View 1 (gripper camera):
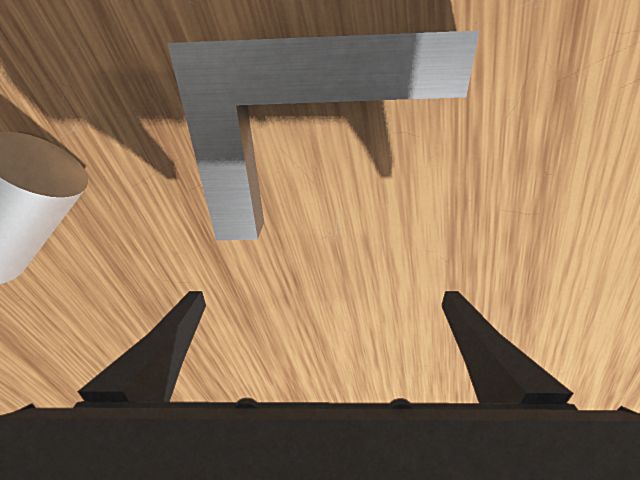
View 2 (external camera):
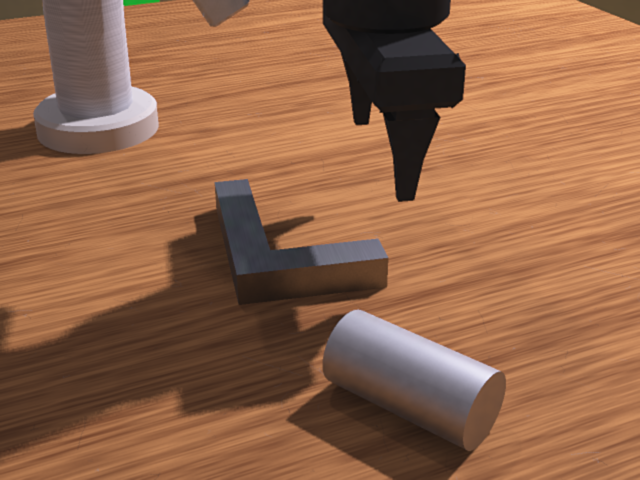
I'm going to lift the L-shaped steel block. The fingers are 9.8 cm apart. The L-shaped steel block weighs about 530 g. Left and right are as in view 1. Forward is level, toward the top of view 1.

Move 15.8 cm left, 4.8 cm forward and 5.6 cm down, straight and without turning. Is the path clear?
No

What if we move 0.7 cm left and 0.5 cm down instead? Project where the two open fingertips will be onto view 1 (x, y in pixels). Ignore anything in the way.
[192, 290] and [423, 290]

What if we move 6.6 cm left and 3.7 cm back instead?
[80, 355] and [286, 356]
